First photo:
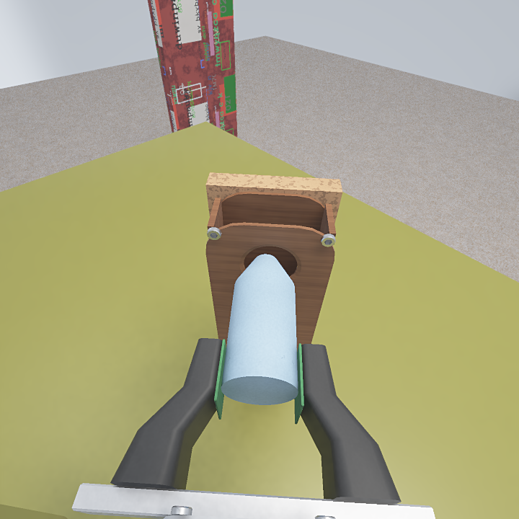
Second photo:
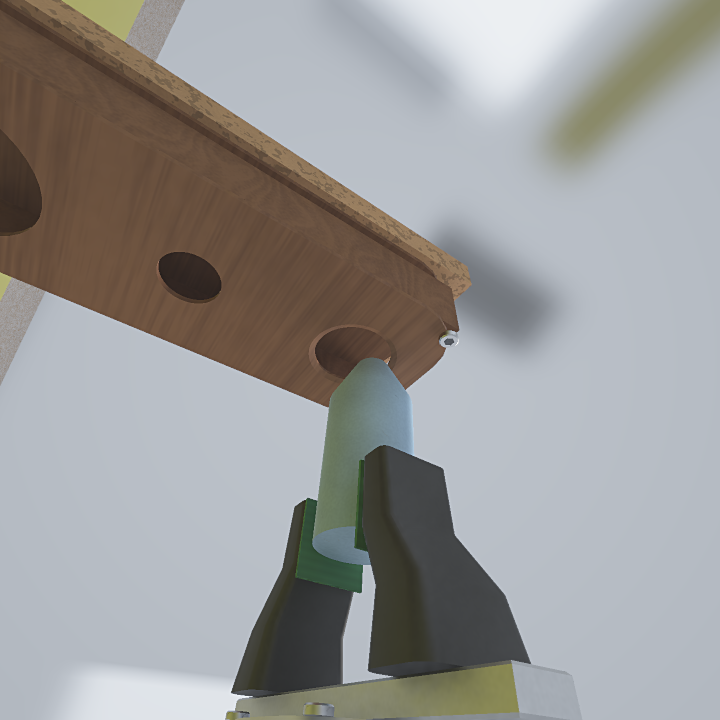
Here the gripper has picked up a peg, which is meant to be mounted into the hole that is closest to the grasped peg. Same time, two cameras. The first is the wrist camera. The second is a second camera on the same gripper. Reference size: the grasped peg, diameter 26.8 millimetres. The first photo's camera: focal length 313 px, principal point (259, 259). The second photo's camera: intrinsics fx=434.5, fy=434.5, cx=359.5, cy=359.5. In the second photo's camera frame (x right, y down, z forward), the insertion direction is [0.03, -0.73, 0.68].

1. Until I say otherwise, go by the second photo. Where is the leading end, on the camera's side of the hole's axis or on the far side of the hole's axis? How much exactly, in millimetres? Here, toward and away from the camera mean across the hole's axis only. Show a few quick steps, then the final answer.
The second photo: leading end at (372, 368), hole at (352, 357)
The first photo: leading end at (265, 262), hole at (270, 266)
Let g be the gap along the axis, d the offset away from the second photo's camera, and s the offset to the right in the second photo
s ≈ 7.0 mm
In the second photo it looks 3.6 mm out along the axis: 0.73 g + 0.69 d - 0.02 s = 3.6
In the first photo it looks -2.1 mm out along the axis: 0.74 g - 0.36 d - 0.57 s = -2.1
Solving: g = 3.4 mm, d = 1.8 mm
Final answer: 1.8 mm to the far side
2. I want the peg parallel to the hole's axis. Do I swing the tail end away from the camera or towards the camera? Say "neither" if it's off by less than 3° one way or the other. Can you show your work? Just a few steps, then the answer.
Leading end at (372, 368)
30 mm back along its center line: (369, 442)
If it were straight, that would be at (371, 442)
The difference has a component of 0.2 px away from the camera
At about 1.8 px/mm, that's 0.2 / 1.8 = 0.1 mm
Its tail end leans asin(0.1 / 30) = 0° that way
Final answer: neither
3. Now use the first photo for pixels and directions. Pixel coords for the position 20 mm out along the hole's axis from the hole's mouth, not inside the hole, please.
(268, 299)
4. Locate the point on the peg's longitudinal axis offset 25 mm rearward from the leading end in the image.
(263, 305)
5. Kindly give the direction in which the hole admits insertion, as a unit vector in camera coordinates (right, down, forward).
[0.07, -0.72, 0.69]
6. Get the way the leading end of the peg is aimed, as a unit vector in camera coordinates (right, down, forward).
[0.05, -0.73, 0.68]
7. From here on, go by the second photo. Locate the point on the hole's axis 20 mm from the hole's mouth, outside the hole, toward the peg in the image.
(350, 402)
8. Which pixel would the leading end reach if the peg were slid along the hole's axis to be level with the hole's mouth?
(372, 361)
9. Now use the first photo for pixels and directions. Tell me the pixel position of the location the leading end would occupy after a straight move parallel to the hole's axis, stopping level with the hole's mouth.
(266, 257)
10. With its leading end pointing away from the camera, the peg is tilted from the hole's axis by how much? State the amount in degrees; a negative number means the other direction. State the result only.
-1
